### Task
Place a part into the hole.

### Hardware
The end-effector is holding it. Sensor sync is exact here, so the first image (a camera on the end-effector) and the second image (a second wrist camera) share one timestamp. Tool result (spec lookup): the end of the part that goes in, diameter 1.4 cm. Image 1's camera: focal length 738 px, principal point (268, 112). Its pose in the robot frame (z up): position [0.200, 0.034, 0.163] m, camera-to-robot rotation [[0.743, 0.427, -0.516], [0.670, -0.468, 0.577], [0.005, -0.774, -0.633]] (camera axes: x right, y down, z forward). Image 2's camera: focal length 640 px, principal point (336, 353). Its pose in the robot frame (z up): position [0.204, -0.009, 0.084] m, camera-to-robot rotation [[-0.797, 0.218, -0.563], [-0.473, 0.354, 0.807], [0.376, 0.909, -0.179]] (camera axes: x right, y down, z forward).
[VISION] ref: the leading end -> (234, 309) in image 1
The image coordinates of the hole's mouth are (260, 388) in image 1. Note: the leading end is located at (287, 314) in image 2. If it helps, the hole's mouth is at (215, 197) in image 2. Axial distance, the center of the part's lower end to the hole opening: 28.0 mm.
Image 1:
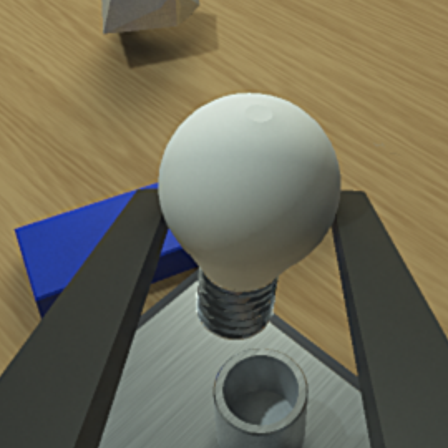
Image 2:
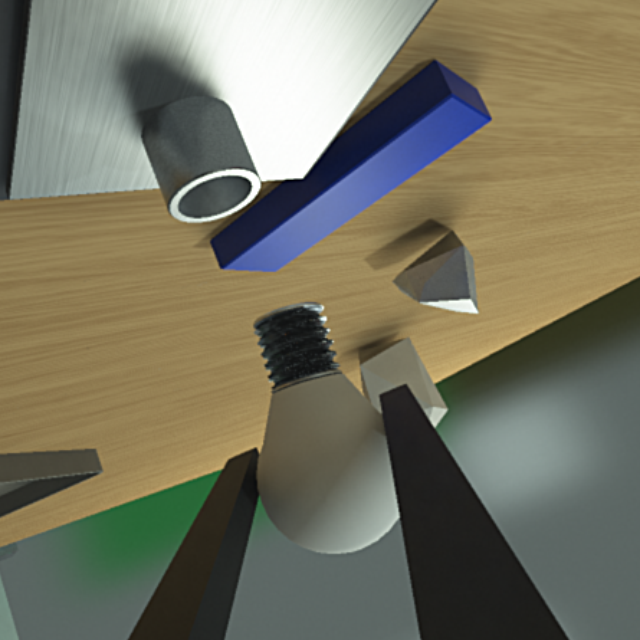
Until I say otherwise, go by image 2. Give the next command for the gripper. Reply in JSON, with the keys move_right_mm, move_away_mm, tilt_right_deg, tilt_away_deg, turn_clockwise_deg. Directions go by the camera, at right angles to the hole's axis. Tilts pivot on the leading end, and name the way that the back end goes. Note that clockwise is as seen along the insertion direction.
{"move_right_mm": -4.4, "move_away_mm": 1.9, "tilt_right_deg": 5, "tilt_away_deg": -3, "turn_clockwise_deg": 0}
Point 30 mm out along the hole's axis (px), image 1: (260, 297)
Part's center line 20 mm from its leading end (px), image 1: (243, 232)
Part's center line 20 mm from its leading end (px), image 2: (317, 416)
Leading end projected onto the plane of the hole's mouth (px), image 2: (235, 185)
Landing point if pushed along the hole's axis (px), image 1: (237, 393)

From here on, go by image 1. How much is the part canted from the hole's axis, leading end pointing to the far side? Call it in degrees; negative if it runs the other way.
-1
